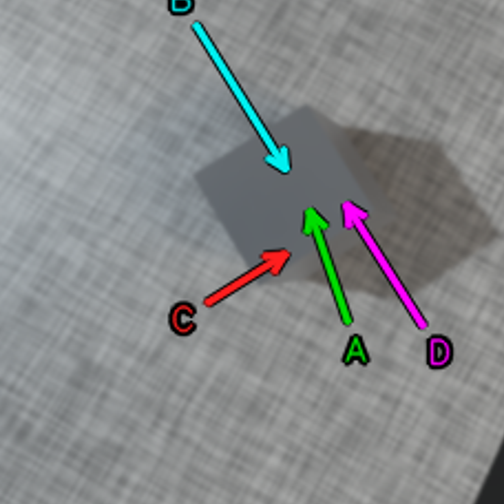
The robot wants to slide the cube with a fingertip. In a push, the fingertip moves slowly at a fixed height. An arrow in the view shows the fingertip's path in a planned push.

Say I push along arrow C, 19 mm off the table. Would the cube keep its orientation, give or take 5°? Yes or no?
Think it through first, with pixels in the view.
The push goes from (207, 302) to (284, 254).
In the view, it goes mostly right.
The center of mass is at (304, 197). Projected to the push's height, it's at (300, 196).
The push's line passes below the center of mass.
Pushing right, below the center of mass, turns it counterclockwise.
Answer: No
